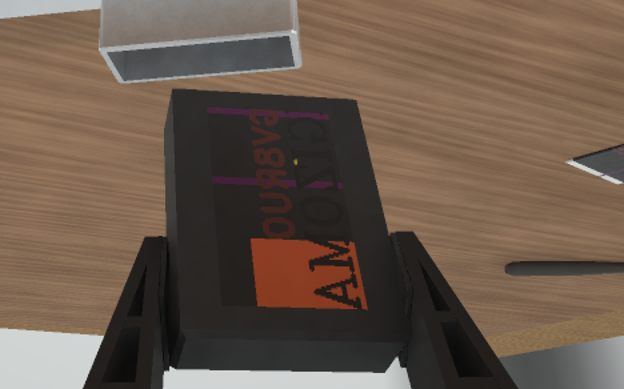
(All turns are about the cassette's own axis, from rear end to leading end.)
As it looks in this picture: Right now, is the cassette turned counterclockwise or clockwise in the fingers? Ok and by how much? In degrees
11° clockwise
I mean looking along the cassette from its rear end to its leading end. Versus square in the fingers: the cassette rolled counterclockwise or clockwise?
clockwise
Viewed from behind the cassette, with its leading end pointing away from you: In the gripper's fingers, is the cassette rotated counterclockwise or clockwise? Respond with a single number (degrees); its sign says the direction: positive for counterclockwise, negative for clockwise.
-11
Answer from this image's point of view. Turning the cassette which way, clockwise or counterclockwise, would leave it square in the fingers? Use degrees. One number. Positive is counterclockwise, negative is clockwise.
11
